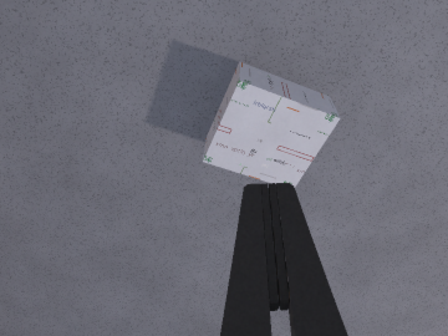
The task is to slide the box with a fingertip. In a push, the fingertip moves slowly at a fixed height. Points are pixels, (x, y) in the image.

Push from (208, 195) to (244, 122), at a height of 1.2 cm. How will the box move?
It slides, and turns clockwise by about 15° (seen from above).

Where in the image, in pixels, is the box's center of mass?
(267, 128)

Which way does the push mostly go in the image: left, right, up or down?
up
